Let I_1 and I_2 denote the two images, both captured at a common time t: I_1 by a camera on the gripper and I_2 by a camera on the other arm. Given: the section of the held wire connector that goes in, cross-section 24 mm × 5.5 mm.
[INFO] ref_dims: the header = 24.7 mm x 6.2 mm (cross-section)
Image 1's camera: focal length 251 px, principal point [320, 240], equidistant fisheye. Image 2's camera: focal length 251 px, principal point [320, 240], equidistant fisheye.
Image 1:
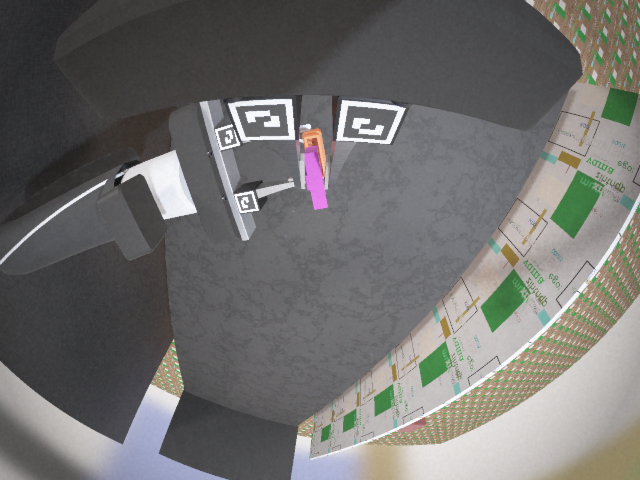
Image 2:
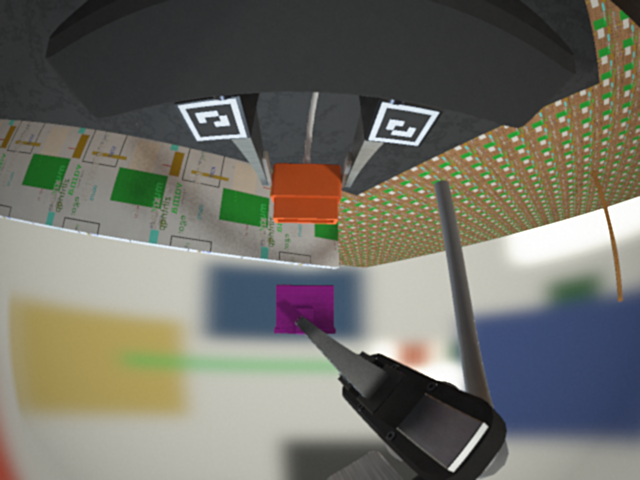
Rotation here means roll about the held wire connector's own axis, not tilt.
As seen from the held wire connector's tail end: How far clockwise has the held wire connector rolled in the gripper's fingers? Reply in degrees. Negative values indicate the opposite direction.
-11.8
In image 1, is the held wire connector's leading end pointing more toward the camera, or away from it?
Away
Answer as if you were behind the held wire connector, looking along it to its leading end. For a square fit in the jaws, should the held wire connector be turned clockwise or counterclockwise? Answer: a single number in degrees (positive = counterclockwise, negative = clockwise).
-11.8
